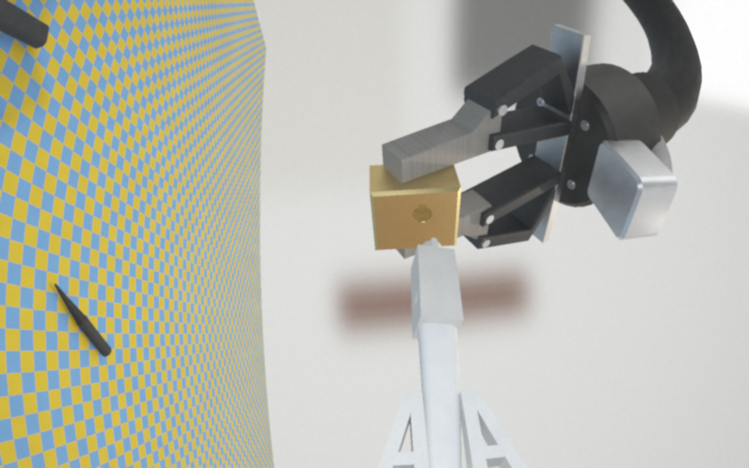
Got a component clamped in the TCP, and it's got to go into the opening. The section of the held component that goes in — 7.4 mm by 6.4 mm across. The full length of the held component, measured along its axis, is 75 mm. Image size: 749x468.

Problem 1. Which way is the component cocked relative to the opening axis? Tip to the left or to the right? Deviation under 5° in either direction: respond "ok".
ok
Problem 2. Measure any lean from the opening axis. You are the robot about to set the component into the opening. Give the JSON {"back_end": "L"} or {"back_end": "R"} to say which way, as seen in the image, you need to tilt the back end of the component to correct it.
{"back_end": "R"}
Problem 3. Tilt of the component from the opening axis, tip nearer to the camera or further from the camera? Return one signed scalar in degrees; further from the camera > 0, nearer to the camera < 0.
0
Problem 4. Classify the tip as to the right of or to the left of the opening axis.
right
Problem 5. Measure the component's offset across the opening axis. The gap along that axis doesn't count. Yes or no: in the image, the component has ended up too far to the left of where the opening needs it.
No
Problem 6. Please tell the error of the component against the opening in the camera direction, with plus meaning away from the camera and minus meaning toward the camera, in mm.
-6.3 mm
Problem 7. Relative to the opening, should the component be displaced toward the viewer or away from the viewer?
Away from the viewer
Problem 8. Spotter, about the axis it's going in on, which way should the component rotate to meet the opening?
Counterclockwise
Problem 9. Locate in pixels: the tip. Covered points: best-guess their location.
(431, 247)
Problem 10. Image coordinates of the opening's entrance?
(422, 214)
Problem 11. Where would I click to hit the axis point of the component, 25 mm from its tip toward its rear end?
(436, 311)
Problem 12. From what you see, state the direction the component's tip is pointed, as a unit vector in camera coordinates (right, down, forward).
[0.04, -0.67, 0.74]
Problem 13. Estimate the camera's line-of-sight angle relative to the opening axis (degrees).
40
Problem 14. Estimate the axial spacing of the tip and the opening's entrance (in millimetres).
24.1
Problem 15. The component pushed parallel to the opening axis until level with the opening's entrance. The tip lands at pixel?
(423, 200)
